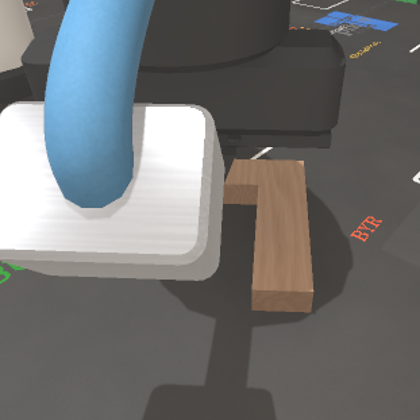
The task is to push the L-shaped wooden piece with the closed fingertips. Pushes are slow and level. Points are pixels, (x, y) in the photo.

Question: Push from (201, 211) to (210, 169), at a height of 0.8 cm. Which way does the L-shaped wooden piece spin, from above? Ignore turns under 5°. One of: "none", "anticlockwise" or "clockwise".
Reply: clockwise

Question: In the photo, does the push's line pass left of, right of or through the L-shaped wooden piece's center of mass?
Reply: Left of it

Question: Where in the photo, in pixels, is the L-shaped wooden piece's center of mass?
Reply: (256, 208)

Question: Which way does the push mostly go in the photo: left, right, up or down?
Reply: up
